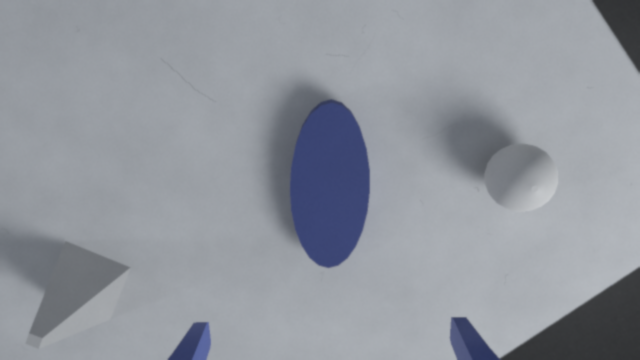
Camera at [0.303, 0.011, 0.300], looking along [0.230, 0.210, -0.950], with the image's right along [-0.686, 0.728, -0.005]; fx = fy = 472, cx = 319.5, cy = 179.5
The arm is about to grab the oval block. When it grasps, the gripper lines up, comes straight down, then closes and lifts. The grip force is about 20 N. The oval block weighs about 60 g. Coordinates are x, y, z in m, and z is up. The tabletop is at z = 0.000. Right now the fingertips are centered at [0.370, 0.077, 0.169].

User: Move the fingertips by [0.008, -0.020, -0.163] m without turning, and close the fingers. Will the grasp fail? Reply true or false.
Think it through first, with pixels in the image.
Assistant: Open fingertips: [235, 165] and [355, 162]
Their height above the table: 0.006 m
Way in: a finger hits the oval block at [356, 160].
Answer: true

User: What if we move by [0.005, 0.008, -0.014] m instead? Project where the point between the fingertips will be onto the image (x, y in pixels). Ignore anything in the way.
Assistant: [337, 326]
